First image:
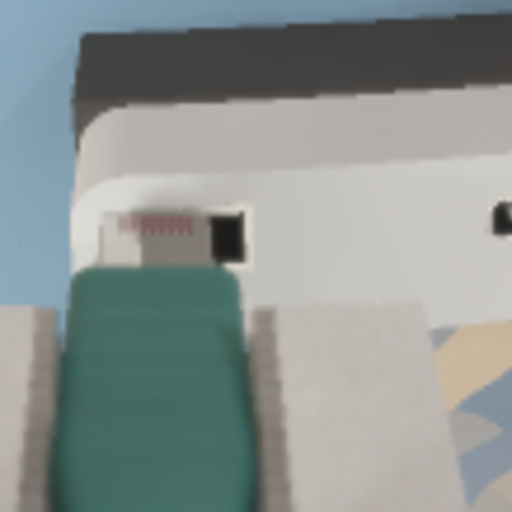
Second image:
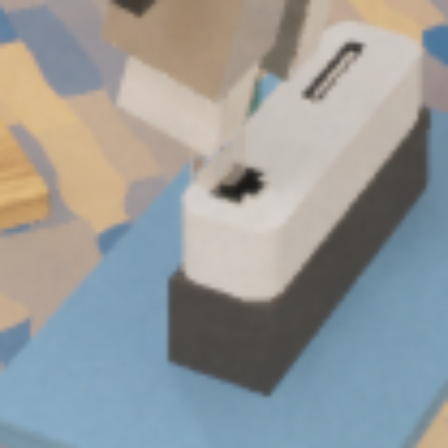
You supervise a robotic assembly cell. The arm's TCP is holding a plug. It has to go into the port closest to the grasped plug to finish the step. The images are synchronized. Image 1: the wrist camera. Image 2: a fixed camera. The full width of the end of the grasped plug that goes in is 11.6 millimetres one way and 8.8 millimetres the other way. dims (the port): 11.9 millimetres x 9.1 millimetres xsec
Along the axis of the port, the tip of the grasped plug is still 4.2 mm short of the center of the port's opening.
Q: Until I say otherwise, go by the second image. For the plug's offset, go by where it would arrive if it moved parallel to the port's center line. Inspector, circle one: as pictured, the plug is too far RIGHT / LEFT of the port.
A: Left
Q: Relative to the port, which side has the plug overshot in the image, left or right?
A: Left
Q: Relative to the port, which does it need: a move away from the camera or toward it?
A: away
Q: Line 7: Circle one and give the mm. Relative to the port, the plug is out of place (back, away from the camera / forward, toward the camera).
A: Forward, toward the camera, 2.2 mm
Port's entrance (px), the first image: (192, 240)
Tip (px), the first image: (155, 239)
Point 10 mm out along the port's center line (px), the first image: (195, 290)
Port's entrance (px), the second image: (237, 183)
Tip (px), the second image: (216, 173)
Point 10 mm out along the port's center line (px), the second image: (238, 144)
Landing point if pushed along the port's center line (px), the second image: (216, 189)
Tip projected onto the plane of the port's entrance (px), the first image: (155, 219)
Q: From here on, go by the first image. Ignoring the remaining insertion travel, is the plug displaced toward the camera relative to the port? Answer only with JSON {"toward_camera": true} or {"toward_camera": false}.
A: {"toward_camera": true}
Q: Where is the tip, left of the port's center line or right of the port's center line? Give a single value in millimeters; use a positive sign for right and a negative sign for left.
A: -4.1
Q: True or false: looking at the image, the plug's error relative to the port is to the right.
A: False
